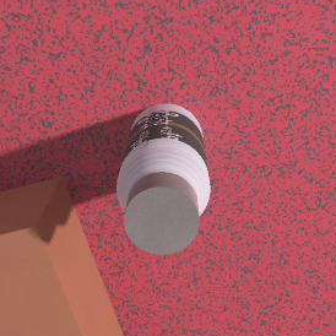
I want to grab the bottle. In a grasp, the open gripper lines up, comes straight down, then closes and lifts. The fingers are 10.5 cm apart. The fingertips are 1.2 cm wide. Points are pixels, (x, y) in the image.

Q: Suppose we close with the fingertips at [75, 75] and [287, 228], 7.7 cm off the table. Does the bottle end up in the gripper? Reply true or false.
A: false
